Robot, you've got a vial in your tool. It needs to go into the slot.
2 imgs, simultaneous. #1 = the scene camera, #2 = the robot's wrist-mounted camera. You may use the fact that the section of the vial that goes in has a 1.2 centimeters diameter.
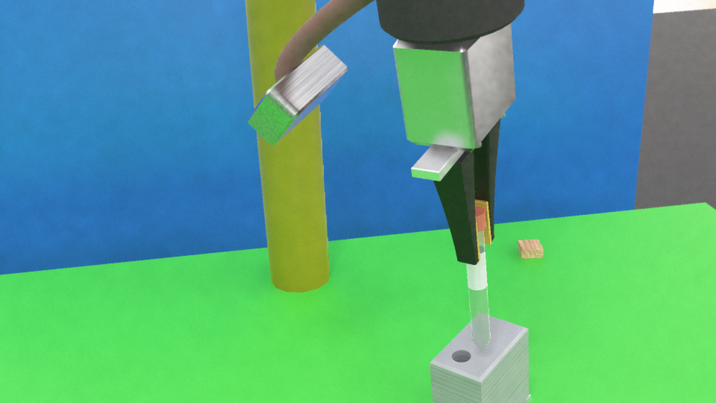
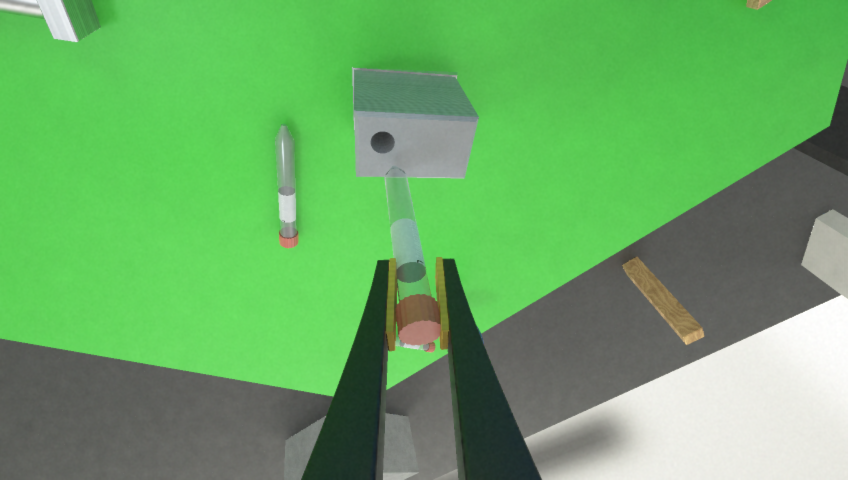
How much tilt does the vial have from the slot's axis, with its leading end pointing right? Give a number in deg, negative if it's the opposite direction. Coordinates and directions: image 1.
1
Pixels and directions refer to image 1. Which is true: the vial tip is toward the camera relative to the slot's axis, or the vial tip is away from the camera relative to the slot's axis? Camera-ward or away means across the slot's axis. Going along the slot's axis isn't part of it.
Toward
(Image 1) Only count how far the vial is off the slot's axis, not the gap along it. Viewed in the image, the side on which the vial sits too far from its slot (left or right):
Right
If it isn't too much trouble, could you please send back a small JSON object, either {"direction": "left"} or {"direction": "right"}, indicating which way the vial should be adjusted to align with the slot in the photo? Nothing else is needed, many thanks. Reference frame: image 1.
{"direction": "left"}
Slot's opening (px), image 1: [461, 356]
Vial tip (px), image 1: [482, 351]
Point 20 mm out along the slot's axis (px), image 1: [460, 331]
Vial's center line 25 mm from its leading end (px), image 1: [480, 320]
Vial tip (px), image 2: [394, 167]
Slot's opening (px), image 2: [382, 142]
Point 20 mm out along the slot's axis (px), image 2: [385, 162]
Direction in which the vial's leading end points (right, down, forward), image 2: [-0.15, -0.68, 0.72]
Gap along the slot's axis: 0.5 cm
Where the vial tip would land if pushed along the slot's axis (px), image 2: [393, 163]
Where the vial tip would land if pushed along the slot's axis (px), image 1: [482, 356]
